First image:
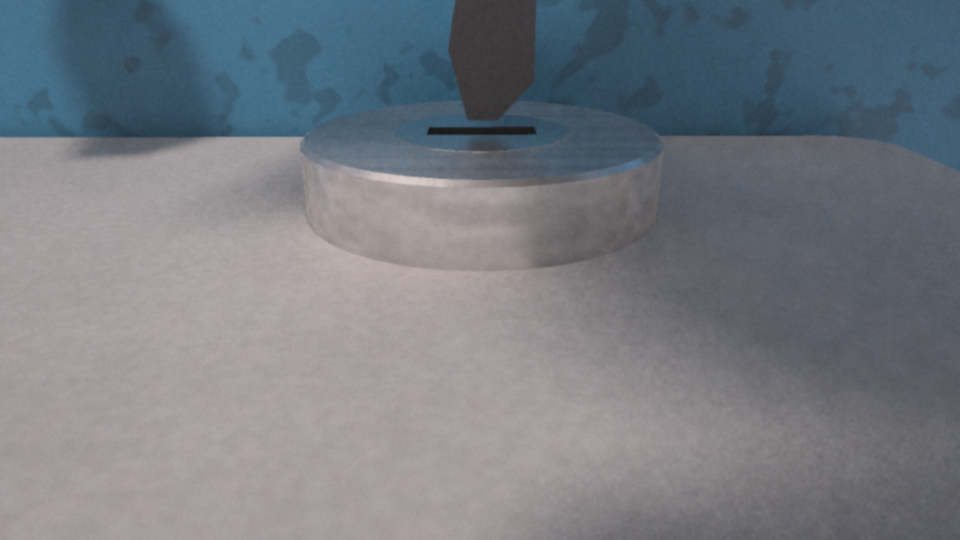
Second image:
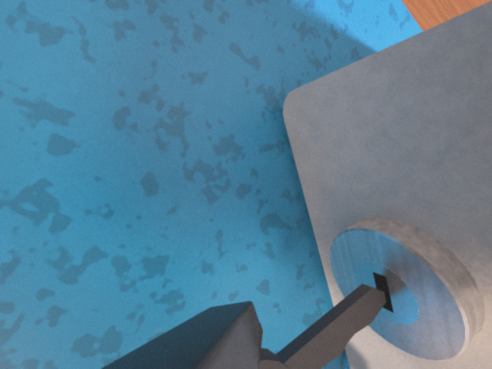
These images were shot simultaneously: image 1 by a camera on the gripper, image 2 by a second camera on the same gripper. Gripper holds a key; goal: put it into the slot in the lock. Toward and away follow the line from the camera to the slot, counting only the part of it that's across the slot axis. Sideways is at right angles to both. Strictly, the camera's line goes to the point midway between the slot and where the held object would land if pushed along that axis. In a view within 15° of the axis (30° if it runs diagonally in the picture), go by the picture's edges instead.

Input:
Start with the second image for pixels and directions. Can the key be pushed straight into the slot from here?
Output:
Yes. It's lined up and straight, so guide it straight in.
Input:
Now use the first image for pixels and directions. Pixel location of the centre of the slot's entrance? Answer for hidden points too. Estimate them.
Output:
(481, 131)
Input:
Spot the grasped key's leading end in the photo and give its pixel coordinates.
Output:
(482, 117)
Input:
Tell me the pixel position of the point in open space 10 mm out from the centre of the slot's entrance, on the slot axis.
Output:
(481, 0)
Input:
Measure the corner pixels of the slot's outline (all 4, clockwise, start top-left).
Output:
(428, 127), (534, 127), (537, 135), (426, 135)
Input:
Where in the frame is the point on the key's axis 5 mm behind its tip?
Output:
(482, 53)
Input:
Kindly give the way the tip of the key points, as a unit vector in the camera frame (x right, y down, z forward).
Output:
[0.01, 0.92, 0.40]
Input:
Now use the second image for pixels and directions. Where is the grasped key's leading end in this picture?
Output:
(380, 294)
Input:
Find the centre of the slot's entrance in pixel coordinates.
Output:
(383, 292)
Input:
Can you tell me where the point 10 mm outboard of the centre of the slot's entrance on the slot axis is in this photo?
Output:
(352, 319)
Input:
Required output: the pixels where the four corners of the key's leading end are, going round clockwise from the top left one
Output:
(374, 287), (384, 291), (386, 301), (376, 297)
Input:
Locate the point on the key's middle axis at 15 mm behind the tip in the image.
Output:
(330, 338)
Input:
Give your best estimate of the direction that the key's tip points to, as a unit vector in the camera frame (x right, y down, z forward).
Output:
[0.83, -0.35, 0.43]
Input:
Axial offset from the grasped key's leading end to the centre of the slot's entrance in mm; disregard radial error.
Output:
1.1 mm
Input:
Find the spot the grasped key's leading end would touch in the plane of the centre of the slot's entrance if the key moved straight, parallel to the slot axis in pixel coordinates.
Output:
(383, 291)
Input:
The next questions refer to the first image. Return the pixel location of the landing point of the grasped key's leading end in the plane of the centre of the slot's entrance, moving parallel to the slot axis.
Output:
(482, 131)
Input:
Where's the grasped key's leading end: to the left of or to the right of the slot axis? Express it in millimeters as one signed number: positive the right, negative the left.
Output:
0.1
